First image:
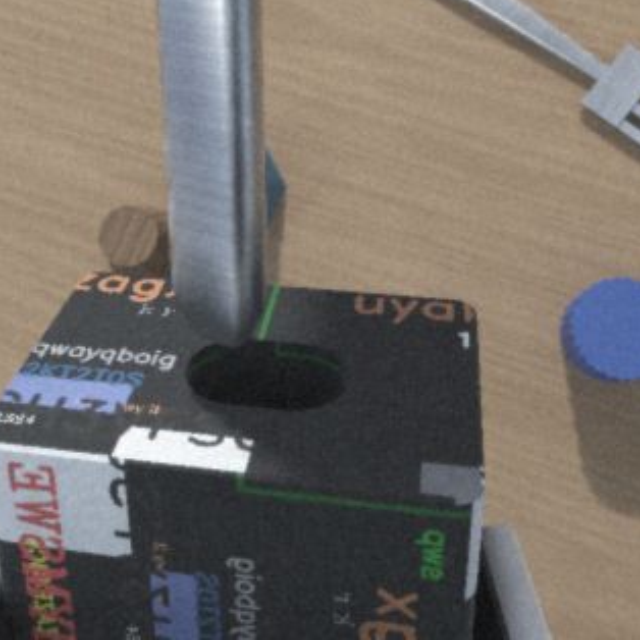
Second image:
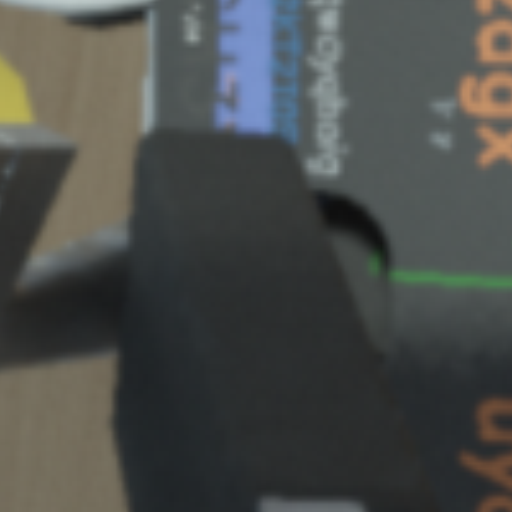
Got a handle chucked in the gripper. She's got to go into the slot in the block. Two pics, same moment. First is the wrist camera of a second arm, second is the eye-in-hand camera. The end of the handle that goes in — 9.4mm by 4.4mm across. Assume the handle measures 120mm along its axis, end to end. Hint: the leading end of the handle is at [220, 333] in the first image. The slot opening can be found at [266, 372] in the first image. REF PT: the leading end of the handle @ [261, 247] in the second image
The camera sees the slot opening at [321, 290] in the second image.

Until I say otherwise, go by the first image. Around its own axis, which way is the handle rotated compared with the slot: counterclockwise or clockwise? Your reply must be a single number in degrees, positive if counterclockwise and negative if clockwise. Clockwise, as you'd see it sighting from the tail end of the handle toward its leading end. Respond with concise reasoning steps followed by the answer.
Across its leading end, its midline runs from [195, 324] to [245, 343]
Matched to the slot, that would run from [190, 331] to [251, 336]
So it's rolled about 24° clockwise
Answer: -24

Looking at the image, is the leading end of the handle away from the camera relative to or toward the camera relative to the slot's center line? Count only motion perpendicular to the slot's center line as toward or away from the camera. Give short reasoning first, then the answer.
Leading end at [220, 333], slot at [266, 372]
Gap along the axis ≈ 6.4 mm
Pushed straight in, it lands at [222, 392]
Its miss has a component of 18.3 px toward the camera
Scale that way ≈ 6.46 px/mm
Offset = 18.3 / 6.46 = 2.8 mm
Answer: Toward
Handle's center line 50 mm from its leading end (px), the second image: [126, 285]
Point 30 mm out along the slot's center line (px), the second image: [259, 318]
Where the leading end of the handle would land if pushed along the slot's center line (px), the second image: [274, 243]

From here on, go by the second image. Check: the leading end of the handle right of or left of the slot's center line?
Left

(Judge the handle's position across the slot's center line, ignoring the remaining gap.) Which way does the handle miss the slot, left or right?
left
